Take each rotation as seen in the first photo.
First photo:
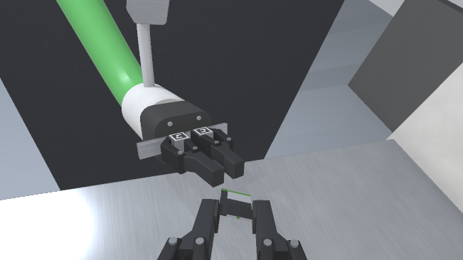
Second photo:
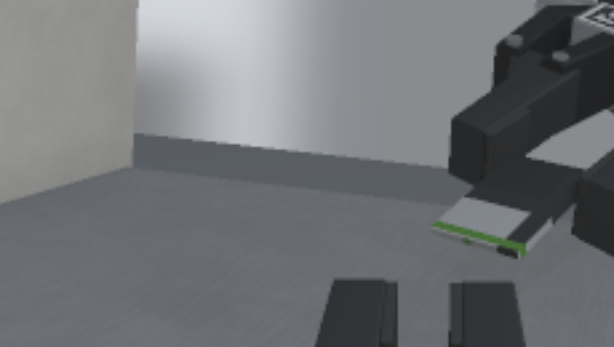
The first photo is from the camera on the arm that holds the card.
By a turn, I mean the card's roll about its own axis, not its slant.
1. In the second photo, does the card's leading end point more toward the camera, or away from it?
toward
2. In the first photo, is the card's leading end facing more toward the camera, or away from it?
away
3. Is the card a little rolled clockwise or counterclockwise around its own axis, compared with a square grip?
clockwise
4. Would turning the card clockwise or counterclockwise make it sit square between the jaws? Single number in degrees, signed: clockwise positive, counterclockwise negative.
-14
